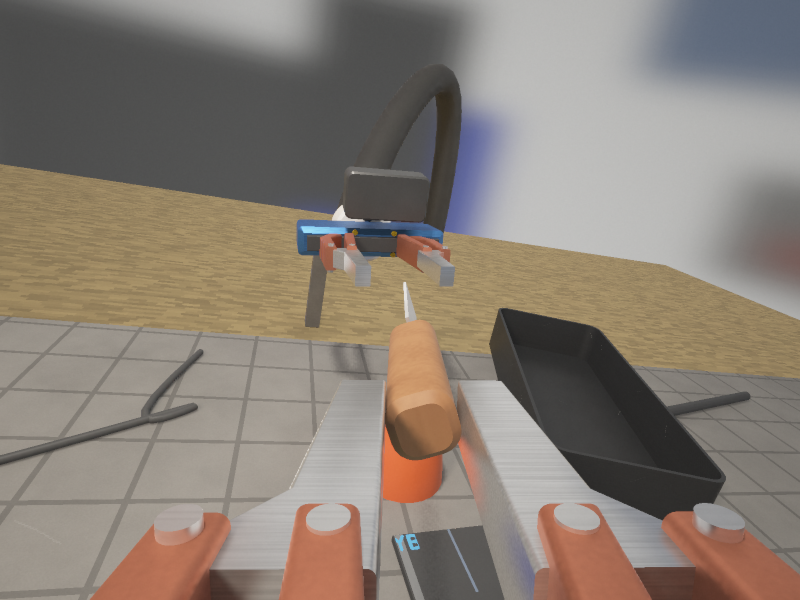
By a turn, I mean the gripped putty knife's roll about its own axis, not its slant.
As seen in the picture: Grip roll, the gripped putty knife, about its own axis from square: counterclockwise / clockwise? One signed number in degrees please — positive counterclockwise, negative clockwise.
17
